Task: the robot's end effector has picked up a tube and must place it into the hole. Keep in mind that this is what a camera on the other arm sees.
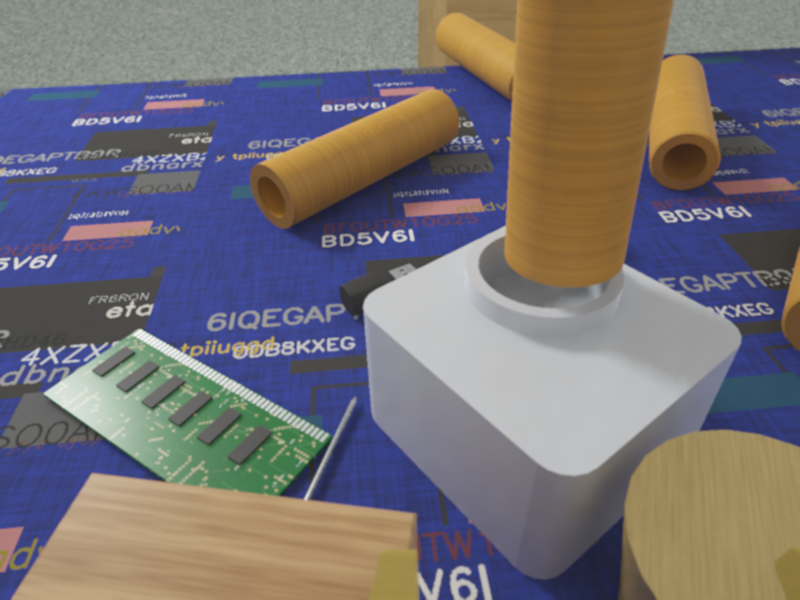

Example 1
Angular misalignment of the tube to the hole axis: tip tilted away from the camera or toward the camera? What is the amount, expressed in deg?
3° toward
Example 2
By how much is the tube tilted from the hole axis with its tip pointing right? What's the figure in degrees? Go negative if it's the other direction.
3
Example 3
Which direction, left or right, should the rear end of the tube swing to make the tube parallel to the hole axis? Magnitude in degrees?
3° right
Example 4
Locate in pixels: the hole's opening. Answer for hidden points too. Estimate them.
[543, 266]
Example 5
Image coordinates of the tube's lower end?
[563, 254]
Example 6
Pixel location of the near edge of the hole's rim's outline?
[535, 306]
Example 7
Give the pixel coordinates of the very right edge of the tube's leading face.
[624, 260]
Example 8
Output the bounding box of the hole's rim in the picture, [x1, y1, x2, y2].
[478, 231, 610, 308]
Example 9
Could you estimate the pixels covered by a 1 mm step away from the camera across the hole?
2.0
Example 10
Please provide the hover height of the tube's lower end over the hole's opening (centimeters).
0.52
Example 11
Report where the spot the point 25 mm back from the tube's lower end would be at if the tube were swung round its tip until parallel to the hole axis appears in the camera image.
[578, 175]
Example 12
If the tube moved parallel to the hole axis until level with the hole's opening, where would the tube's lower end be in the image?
[560, 269]
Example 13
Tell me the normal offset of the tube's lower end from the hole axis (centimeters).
0.49
